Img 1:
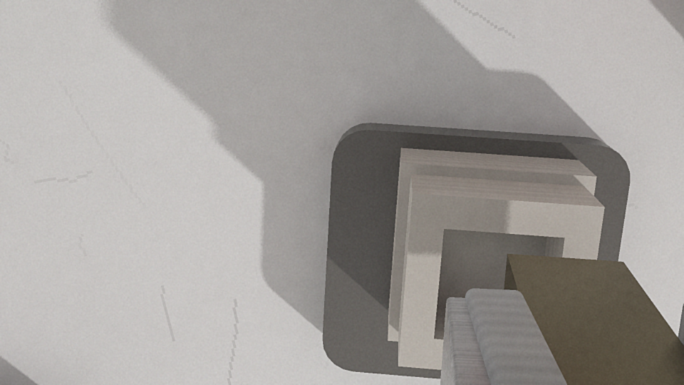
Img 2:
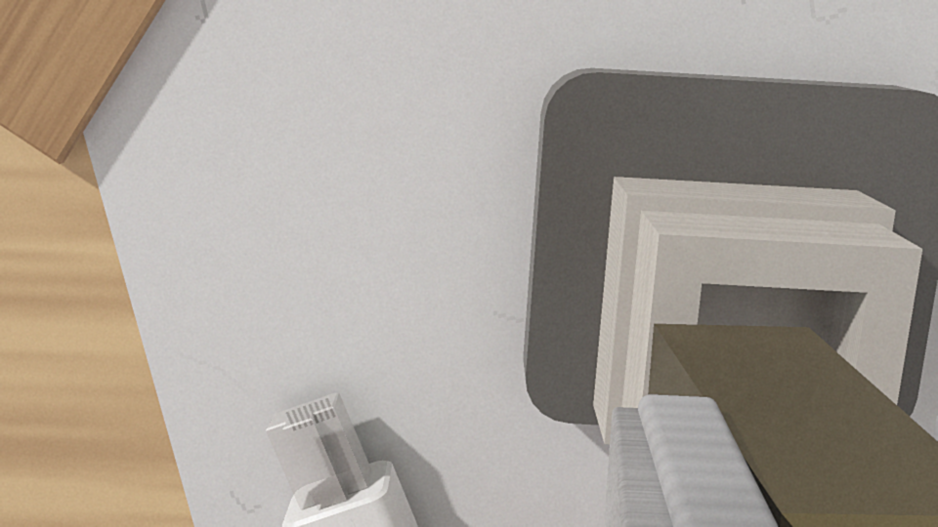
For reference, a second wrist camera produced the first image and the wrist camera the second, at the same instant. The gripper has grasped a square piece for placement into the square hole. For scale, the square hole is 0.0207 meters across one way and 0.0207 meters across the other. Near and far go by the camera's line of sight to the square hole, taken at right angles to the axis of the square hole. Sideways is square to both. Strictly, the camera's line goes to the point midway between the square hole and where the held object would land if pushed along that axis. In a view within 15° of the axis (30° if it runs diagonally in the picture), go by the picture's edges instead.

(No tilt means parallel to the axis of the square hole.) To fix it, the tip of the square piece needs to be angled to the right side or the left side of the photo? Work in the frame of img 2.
It needs to be angled to the right side.
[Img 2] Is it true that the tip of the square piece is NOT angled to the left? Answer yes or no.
no
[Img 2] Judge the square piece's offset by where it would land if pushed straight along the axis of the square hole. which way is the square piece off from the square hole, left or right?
left
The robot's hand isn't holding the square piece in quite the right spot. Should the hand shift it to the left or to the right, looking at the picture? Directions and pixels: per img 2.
It should shift it to the right.
